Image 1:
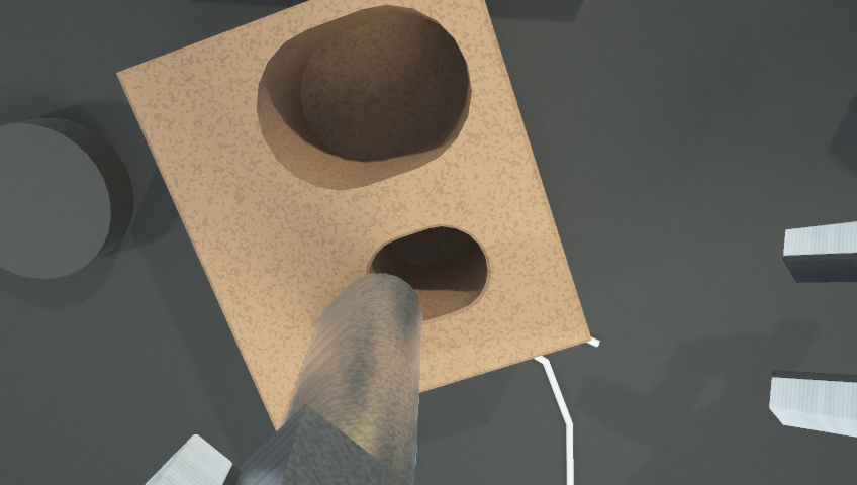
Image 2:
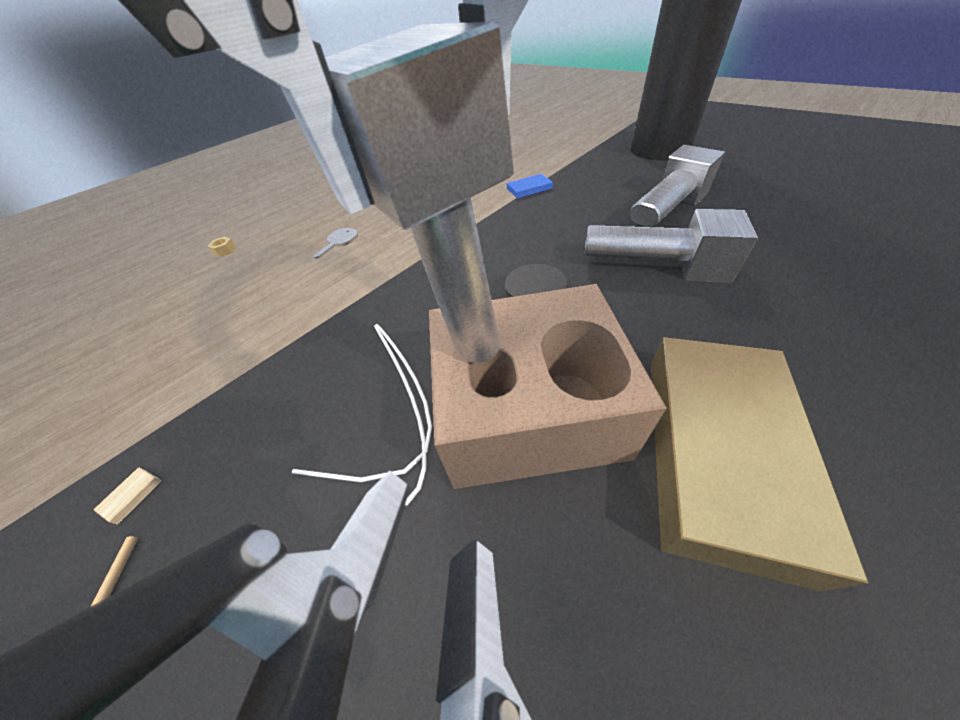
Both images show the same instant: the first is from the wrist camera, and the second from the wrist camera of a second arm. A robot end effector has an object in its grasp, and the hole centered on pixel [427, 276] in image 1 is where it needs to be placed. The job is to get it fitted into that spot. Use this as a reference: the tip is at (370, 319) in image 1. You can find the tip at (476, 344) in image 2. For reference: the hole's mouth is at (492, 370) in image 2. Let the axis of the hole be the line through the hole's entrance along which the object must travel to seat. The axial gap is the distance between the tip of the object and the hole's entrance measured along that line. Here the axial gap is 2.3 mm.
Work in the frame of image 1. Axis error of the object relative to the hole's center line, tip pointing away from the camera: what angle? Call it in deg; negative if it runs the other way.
-4
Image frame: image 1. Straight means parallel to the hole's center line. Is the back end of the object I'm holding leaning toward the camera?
No.
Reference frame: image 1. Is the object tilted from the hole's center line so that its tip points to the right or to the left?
left
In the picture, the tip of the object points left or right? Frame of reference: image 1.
left
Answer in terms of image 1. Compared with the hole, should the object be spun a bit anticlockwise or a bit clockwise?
clockwise
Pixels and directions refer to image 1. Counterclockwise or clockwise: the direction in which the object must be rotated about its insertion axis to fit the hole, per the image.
clockwise
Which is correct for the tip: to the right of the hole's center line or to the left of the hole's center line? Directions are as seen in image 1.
left
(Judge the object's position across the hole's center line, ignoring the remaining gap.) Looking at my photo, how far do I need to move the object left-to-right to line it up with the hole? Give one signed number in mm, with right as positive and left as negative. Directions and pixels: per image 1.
+10.7 mm
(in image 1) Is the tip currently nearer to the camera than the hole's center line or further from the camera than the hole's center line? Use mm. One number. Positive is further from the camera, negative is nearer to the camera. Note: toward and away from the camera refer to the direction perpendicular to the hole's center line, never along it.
12.6
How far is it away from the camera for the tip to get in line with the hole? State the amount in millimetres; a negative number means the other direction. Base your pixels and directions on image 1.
-12.6
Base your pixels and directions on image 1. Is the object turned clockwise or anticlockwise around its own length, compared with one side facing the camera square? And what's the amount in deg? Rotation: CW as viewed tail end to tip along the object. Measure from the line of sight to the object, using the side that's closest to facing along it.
32° clockwise
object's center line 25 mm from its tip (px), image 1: (359, 375)
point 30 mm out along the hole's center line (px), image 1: (421, 325)
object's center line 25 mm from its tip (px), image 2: (465, 305)
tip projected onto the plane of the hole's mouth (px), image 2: (476, 347)
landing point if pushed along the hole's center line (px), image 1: (371, 316)
